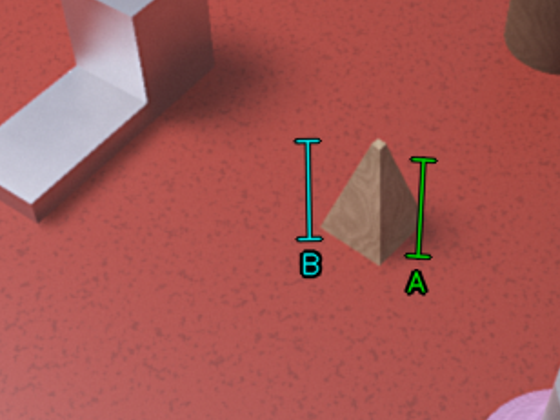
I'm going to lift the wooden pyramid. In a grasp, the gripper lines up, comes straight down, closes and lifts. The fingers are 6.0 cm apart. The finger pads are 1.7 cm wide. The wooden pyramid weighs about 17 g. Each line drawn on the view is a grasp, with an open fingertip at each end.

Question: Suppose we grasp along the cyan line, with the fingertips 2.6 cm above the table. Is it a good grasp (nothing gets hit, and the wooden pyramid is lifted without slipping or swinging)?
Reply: No.
